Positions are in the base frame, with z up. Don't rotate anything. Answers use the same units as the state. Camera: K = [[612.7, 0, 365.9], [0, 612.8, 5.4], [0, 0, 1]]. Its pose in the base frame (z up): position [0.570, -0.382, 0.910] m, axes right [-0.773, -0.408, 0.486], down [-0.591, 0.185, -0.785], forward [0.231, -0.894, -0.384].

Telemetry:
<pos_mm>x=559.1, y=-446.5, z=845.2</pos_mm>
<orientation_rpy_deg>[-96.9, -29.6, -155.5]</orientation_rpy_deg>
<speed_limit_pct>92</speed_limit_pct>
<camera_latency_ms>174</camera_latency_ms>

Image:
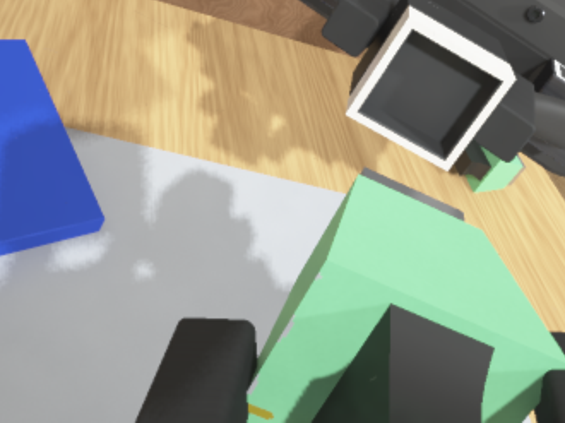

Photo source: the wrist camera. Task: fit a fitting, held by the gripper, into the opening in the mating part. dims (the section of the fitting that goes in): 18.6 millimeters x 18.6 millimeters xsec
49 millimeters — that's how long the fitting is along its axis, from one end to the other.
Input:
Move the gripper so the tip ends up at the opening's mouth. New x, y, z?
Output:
x=568.2, y=-473.3, z=856.2
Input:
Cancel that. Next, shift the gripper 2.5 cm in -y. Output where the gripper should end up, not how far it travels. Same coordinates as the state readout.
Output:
x=559.1, y=-471.5, z=845.2
